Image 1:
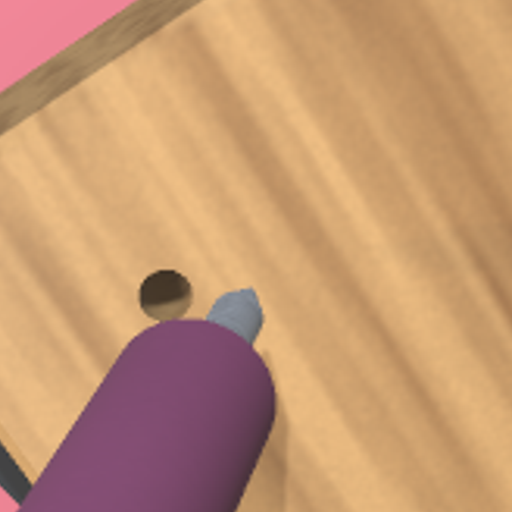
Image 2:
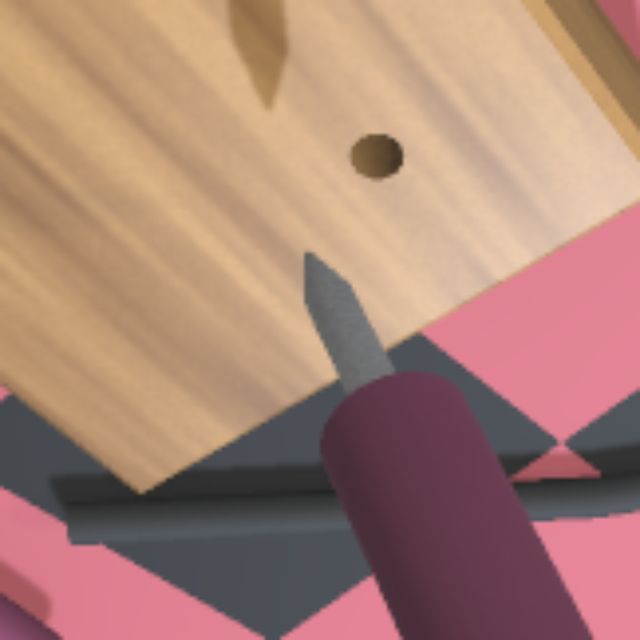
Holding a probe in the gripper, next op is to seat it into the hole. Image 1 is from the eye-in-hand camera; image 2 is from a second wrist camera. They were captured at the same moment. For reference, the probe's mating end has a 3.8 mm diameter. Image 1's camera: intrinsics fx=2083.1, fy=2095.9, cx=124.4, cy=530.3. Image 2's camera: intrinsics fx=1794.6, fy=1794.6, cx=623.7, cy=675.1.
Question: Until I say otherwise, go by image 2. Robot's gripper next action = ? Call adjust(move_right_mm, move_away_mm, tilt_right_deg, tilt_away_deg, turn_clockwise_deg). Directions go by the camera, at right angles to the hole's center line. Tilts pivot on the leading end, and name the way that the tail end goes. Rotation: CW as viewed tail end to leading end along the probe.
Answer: adjust(5.7, -3.1, -15, 1, 0)
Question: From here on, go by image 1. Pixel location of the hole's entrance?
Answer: (165, 295)
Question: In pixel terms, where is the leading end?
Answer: (251, 291)
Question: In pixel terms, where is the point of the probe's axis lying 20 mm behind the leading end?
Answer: (197, 390)
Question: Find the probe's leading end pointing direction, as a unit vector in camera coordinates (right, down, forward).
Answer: [0.23, -0.42, 0.88]
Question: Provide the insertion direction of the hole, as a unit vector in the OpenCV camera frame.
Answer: [-0.03, -0.42, 0.91]
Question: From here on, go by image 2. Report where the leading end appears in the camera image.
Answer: (307, 254)
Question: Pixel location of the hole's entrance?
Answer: (377, 156)
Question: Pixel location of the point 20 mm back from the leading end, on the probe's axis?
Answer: (389, 420)
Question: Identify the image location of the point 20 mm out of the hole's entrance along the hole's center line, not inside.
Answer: (390, 323)
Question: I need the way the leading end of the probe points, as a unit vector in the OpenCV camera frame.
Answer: [-0.39, -0.72, 0.58]
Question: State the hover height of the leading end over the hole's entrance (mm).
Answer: 8
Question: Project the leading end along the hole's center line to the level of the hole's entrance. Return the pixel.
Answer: (305, 191)
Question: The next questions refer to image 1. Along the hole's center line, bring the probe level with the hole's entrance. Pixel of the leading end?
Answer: (242, 258)
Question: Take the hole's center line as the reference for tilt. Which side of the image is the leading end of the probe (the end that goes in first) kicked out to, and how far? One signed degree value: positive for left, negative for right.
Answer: -15°
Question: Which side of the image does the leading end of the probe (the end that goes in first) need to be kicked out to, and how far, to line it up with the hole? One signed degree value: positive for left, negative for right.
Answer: 15°
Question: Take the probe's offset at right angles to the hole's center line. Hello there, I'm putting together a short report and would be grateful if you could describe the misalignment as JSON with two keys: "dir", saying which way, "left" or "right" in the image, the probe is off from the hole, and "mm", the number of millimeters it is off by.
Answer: {"dir": "right", "mm": 6}
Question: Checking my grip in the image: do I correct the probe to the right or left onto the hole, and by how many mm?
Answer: Left, 6 mm
